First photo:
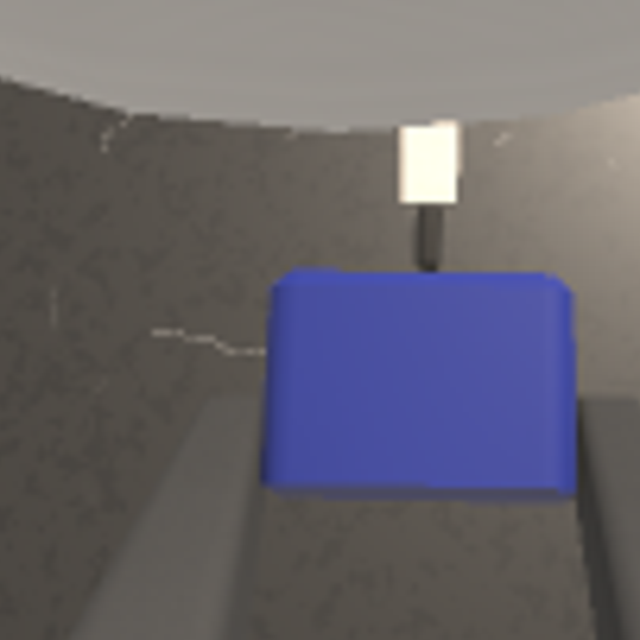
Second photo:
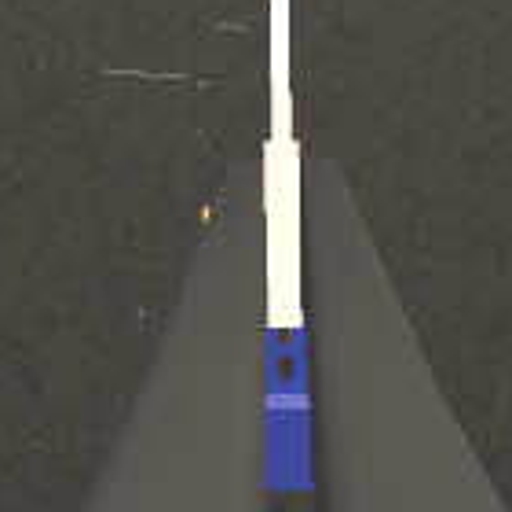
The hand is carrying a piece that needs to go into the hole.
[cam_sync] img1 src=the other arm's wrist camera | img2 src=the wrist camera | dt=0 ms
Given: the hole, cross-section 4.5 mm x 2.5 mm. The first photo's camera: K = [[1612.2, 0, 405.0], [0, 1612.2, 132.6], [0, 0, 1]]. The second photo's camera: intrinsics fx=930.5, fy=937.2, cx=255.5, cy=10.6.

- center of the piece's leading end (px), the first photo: [428, 266]
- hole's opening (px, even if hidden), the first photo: [426, 284]
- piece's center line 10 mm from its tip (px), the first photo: [431, 148]
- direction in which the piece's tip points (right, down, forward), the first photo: [-0.03, 0.96, -0.28]
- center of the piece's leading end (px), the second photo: [285, 337]
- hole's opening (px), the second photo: [285, 367]
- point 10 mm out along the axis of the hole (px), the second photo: [284, 309]
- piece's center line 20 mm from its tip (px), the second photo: [283, 218]
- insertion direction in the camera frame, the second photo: [0.03, 0.92, 0.39]
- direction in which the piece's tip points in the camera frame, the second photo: [0.03, 0.92, 0.39]
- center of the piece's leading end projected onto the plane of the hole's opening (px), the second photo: [285, 348]
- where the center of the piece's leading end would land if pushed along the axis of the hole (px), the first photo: [428, 292]
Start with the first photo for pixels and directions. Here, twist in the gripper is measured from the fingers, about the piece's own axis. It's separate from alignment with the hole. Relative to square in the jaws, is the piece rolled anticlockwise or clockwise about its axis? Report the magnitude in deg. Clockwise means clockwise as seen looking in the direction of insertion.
Hard to tell from this view: somewhere between 34 degrees clockwise and 5 degrees anticlockwise. A closer look or another angle would help.
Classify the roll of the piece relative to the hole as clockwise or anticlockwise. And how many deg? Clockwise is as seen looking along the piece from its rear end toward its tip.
Unclear from this view: probably between 22 degrees clockwise and 17 degrees anticlockwise. A closer look or another angle would help.
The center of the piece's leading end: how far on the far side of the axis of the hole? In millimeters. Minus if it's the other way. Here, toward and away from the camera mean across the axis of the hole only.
3.5
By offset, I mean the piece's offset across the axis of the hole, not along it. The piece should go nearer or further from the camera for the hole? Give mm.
Nearer, 3.5 mm.
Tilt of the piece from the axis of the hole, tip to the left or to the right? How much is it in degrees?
0 degrees
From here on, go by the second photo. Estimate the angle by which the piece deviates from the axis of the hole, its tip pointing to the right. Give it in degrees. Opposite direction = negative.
0
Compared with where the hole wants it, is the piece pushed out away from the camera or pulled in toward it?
Pushed out
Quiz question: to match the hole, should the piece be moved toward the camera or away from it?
Toward it
